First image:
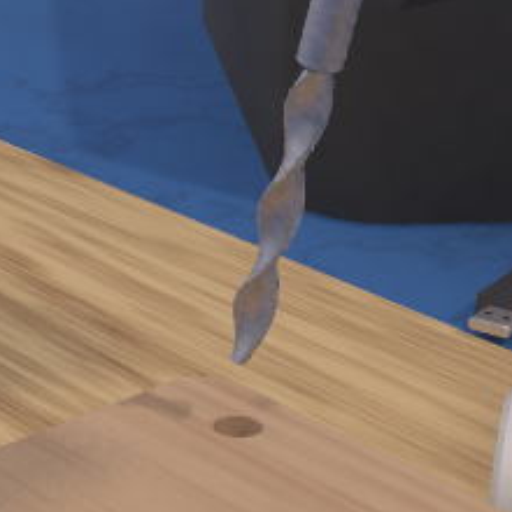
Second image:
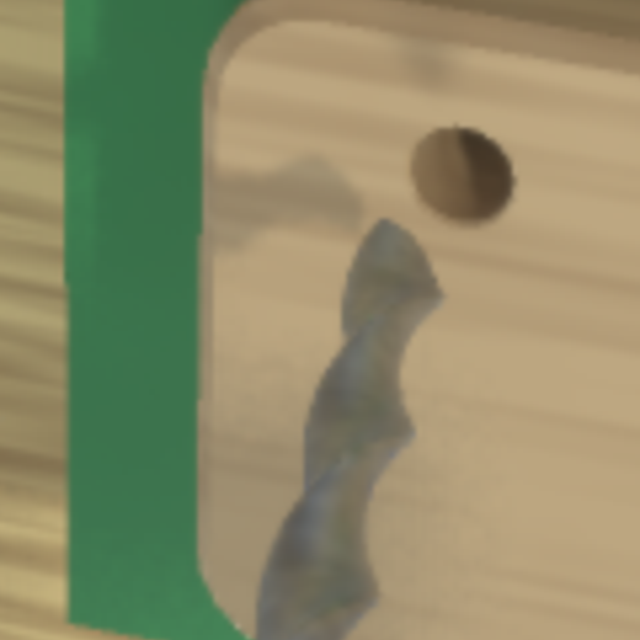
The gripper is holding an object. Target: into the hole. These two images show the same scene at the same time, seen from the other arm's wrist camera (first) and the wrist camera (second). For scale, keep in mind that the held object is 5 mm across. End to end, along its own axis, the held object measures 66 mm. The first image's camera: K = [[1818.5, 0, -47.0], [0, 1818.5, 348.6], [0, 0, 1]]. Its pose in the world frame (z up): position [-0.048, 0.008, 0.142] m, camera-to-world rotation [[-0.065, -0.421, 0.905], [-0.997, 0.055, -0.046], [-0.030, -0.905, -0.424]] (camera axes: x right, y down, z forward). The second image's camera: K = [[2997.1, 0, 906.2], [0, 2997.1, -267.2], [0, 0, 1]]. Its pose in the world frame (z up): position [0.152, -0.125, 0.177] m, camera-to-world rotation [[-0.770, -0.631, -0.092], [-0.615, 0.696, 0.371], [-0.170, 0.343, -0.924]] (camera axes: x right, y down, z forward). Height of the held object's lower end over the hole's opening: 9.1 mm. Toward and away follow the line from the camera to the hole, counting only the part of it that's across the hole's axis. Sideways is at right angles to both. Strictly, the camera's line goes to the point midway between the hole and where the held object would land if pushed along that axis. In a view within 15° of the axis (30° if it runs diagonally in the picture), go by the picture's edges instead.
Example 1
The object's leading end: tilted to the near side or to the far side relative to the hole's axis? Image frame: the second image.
Far side
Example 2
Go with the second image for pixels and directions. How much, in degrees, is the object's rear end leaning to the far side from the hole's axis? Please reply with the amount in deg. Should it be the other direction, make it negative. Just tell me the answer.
-8
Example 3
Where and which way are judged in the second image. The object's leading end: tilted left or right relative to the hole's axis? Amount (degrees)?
Left, 9°
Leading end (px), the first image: (241, 354)
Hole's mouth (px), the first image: (237, 425)
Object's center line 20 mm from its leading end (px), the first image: (282, 203)
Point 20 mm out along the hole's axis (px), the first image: (244, 268)
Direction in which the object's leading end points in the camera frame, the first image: [-0.14, 0.83, 0.53]
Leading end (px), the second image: (403, 258)
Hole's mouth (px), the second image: (460, 176)
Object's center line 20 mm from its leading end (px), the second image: (349, 475)
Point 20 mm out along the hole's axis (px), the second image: (329, 380)
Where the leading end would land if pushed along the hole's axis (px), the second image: (459, 172)
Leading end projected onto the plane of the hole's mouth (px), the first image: (238, 424)
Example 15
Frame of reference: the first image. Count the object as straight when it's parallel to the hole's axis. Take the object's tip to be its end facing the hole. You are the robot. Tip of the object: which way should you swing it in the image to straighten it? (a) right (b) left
a
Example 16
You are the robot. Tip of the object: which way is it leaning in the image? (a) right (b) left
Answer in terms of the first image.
b
